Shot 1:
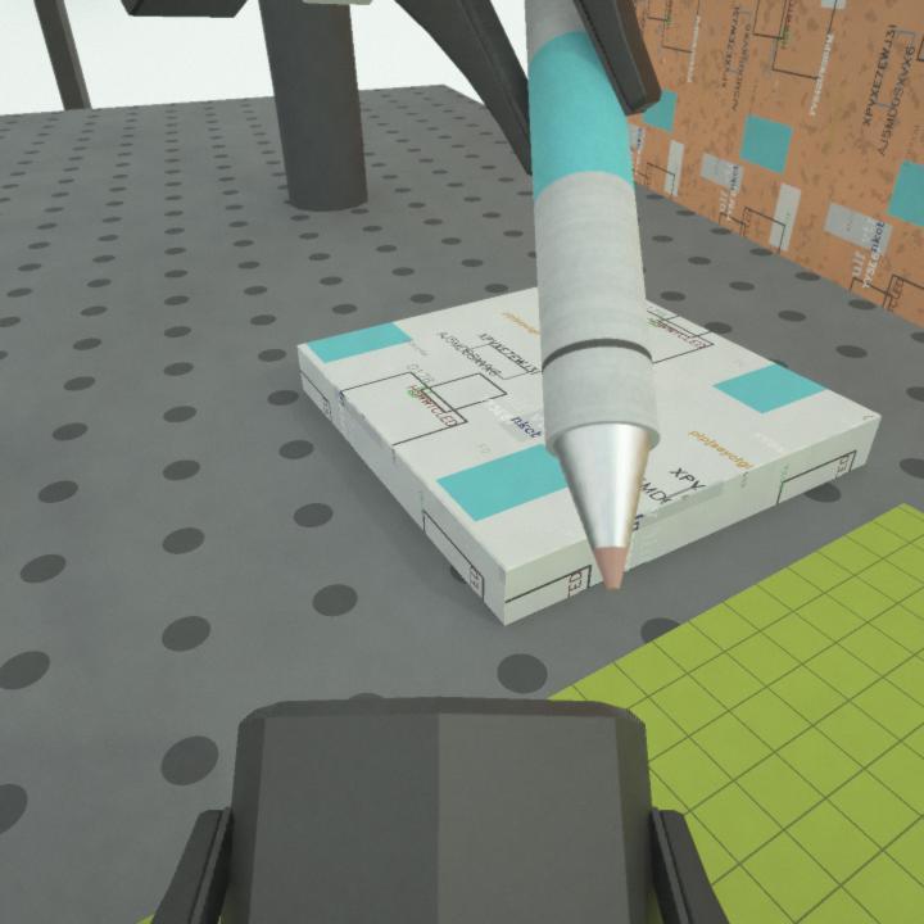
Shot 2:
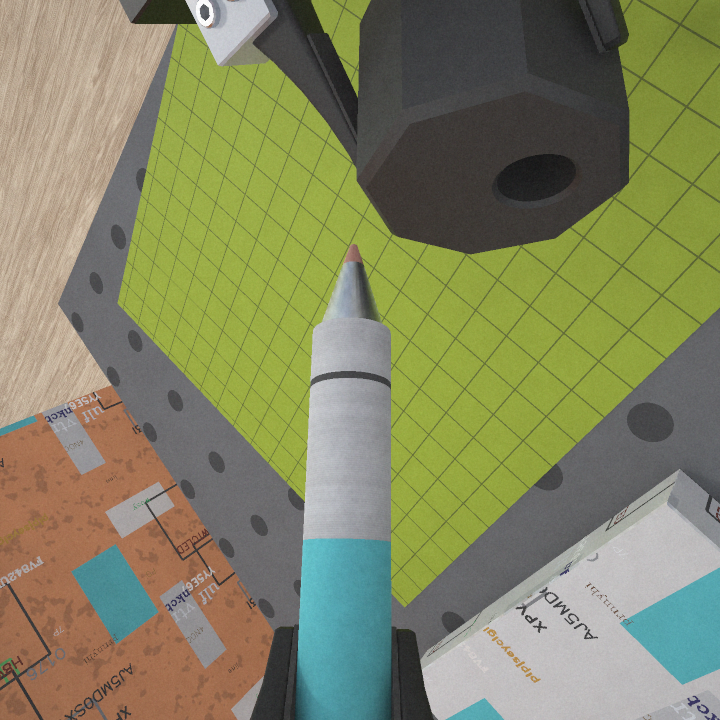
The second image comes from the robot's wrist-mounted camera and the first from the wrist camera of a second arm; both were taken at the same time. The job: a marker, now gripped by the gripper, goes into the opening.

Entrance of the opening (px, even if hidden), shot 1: (391, 711)
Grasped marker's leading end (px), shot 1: (613, 589)
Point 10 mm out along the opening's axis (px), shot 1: (393, 624)
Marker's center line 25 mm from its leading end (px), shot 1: (596, 363)
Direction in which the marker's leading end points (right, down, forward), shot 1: [0.00, 0.93, -0.36]
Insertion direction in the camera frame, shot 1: [0.00, 0.93, -0.36]
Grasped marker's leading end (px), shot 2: (353, 246)
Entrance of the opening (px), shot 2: (536, 183)
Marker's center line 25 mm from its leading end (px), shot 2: (350, 393)
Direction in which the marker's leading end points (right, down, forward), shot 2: [0.02, -0.94, 0.35]
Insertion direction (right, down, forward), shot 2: [0.02, -0.94, 0.35]
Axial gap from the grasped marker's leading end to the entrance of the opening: 0.0105 m
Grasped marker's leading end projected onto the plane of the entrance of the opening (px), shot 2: (354, 191)
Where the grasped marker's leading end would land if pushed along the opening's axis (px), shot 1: (621, 700)

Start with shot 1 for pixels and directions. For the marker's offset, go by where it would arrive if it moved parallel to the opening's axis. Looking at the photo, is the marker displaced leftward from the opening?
No

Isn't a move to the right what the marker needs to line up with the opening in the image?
No

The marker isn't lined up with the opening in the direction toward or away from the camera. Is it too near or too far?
Too near

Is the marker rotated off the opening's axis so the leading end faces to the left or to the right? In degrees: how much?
0 degrees

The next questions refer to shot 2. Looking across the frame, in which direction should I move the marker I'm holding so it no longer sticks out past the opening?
To the right.

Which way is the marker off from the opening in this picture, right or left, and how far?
Left, 29.7 mm
